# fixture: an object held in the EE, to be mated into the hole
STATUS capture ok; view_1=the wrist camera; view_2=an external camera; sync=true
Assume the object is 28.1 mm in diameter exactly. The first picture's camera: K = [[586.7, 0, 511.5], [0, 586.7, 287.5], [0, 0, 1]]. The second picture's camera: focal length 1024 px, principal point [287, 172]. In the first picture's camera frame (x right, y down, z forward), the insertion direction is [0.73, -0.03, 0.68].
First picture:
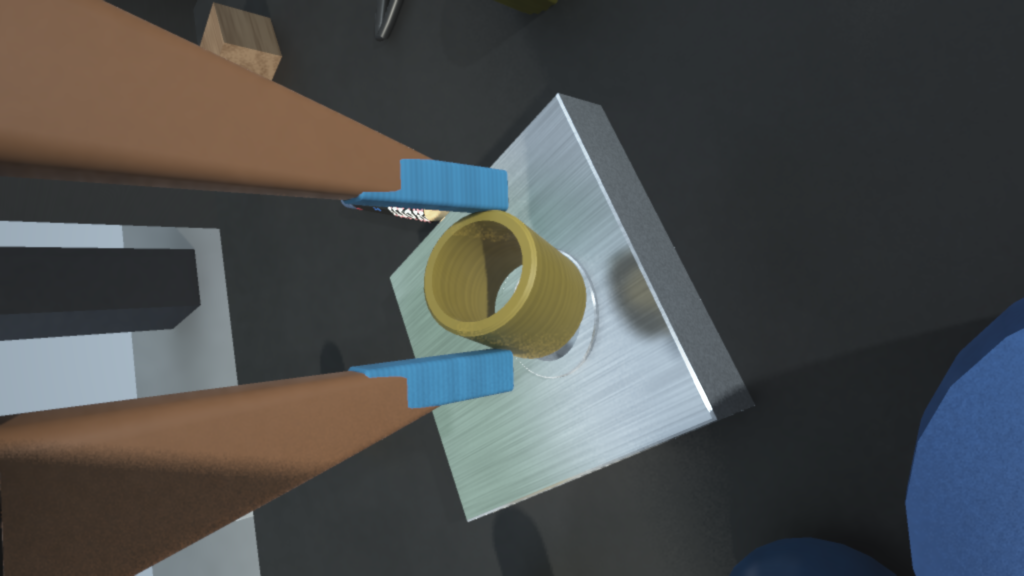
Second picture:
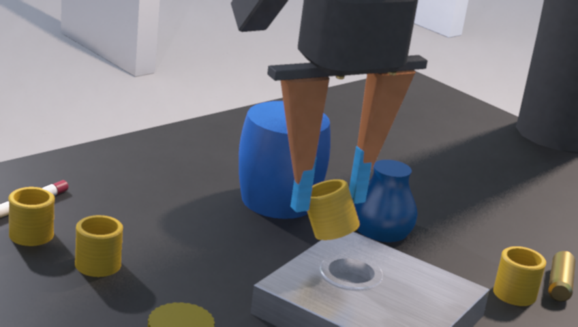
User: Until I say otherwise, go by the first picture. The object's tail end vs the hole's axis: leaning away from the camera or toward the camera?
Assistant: Toward

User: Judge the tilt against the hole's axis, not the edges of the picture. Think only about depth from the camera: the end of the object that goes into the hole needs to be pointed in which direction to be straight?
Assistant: Toward the camera

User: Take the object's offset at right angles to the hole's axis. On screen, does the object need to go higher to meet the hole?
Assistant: No

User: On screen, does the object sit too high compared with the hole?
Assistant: Yes

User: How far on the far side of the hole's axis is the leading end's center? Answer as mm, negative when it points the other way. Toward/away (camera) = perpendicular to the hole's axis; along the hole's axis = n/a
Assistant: -17

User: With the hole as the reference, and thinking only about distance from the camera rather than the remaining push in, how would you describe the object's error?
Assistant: Closer to the camera than the target

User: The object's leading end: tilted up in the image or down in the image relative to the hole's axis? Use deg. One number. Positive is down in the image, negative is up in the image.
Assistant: 16

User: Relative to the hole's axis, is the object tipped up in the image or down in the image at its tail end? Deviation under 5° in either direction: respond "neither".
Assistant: Up
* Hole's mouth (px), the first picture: [544, 312]
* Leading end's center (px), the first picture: [533, 303]
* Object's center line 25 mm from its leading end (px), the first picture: [481, 273]
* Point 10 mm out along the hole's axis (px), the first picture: [519, 315]
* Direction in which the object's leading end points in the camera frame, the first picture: [0.48, 0.27, 0.84]
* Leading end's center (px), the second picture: [337, 229]
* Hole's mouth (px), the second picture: [351, 270]
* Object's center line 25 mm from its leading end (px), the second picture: [325, 192]
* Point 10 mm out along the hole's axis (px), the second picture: [354, 256]
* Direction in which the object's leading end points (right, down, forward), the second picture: [0.29, 0.91, 0.31]
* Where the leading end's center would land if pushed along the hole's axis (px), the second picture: [332, 258]
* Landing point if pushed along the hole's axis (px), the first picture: [586, 299]

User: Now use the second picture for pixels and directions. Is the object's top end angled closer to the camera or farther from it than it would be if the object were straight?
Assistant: It's angled farther from the camera.

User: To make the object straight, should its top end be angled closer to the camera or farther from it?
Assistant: It should be angled closer to the camera.
